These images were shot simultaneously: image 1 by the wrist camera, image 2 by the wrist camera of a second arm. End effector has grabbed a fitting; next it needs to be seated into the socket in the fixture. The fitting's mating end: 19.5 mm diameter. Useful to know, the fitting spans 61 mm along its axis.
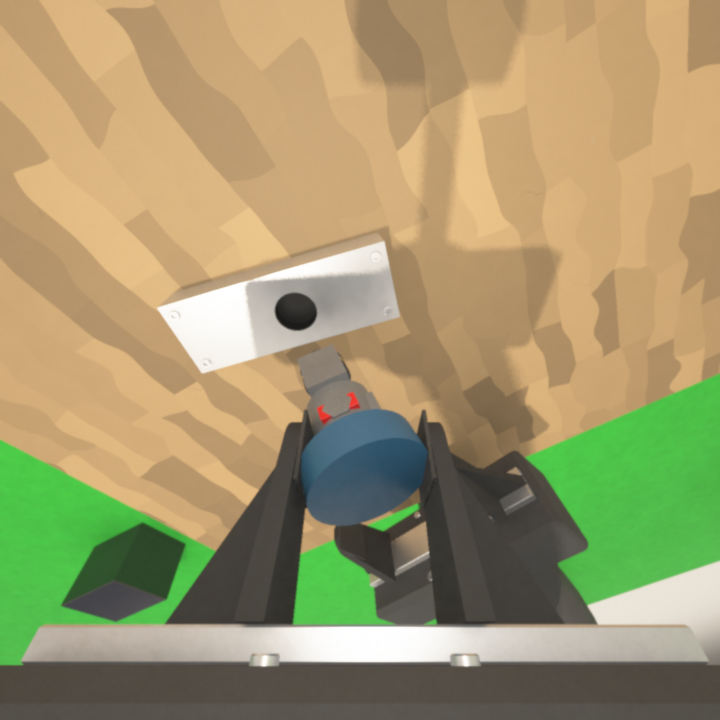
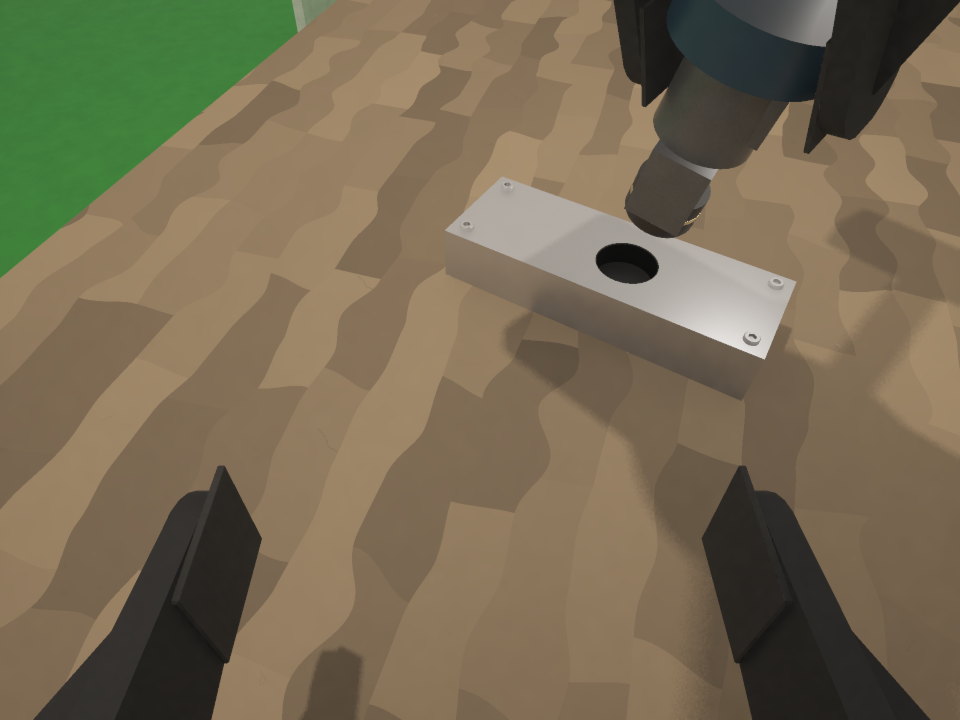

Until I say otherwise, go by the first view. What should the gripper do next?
Tilt the fitting's back end 13° left, pivoting on its tip. Shift the fitting 13.2 mm left and 10.3 mm closer to the camera. Then slide it straight in.
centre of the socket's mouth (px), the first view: (296, 312)
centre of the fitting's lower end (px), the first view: (322, 366)
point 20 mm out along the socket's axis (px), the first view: (293, 331)
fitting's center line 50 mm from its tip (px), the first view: (359, 454)
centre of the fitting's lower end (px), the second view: (657, 212)
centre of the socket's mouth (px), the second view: (627, 262)
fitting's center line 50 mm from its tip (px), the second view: (753, 41)
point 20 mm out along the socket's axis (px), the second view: (640, 212)
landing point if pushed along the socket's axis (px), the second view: (633, 297)
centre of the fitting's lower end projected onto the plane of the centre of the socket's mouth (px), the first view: (321, 332)
